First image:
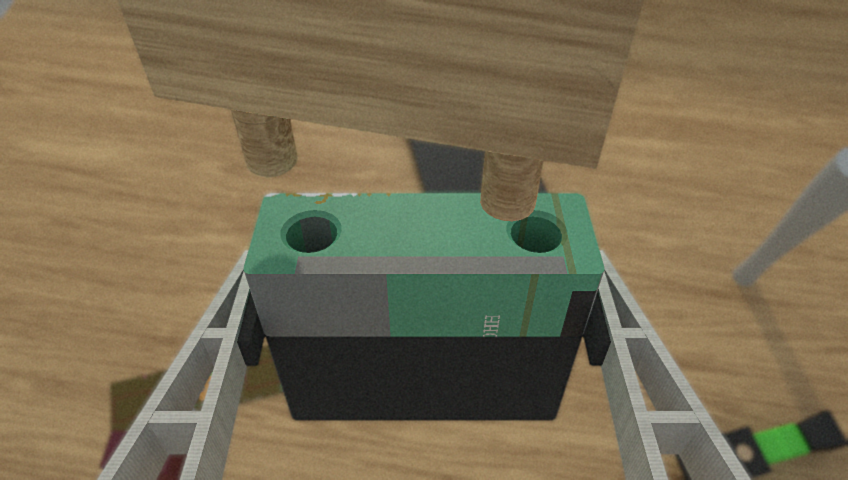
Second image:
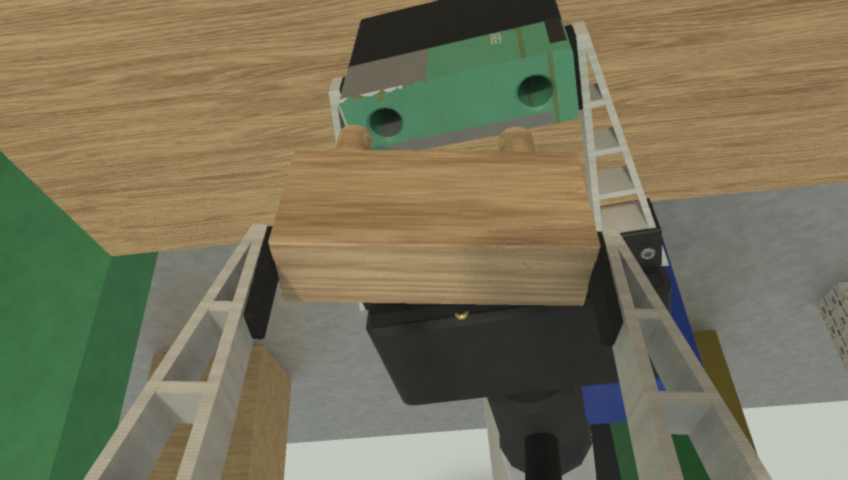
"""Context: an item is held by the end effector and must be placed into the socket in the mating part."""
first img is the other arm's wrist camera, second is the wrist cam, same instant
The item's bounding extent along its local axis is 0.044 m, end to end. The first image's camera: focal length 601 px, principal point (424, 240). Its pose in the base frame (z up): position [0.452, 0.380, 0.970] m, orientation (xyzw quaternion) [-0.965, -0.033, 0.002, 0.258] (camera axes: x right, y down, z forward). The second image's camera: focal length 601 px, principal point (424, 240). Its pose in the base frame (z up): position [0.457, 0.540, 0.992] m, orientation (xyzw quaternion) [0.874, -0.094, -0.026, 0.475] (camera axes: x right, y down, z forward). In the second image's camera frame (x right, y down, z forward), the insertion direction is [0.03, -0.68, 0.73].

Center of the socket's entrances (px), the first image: (423, 230)
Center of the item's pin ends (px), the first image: (386, 182)
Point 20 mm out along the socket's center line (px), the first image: (423, 133)
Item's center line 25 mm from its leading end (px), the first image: (377, 34)
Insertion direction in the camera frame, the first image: [0.00, 0.70, 0.71]
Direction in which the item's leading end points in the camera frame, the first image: [0.00, 0.68, 0.74]
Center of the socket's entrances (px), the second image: (458, 109)
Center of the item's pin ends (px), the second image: (435, 138)
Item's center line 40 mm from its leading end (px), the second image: (433, 260)
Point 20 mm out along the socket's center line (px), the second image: (459, 155)
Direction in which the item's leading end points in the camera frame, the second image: [0.02, -0.70, 0.71]
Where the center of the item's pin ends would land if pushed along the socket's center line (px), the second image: (436, 114)
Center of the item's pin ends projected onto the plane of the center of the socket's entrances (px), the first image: (388, 231)
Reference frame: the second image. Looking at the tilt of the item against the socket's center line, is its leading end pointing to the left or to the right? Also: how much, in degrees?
Left, 1 degree
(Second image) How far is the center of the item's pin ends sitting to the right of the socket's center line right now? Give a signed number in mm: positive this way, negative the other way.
-6
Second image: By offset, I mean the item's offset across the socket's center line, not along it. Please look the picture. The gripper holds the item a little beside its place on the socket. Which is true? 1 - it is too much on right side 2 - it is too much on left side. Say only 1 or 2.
2
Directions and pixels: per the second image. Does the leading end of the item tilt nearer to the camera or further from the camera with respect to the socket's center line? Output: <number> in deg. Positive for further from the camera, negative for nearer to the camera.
-2
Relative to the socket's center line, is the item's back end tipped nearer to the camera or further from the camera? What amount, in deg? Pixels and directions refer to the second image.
Further, 2 degrees
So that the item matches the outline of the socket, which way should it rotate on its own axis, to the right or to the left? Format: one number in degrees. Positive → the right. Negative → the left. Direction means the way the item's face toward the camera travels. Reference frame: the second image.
-14
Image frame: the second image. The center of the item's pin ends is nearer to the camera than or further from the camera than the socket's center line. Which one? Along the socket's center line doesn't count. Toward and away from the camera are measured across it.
Further
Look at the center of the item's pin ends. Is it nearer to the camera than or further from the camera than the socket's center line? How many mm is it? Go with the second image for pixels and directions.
Further, 2 mm
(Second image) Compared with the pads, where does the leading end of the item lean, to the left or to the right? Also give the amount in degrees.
0 degrees
